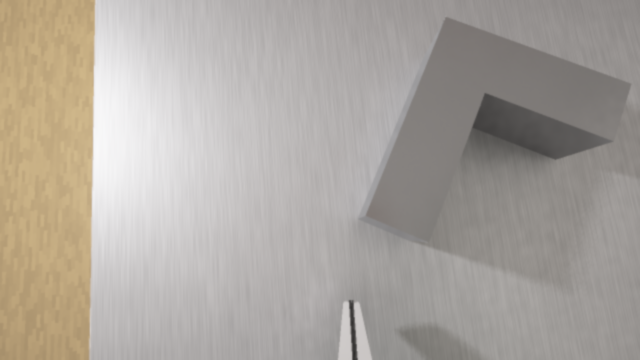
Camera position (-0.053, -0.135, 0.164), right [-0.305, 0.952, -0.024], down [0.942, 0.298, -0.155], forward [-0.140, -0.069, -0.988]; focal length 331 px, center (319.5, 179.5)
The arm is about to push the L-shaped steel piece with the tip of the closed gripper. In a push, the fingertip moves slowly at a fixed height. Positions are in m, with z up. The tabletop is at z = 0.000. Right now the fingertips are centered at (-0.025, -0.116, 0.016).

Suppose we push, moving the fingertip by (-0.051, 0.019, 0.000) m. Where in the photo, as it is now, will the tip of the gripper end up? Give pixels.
(424, 207)

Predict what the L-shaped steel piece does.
It slides along with almost no turn.

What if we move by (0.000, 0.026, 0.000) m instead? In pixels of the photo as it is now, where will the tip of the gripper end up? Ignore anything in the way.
(408, 328)
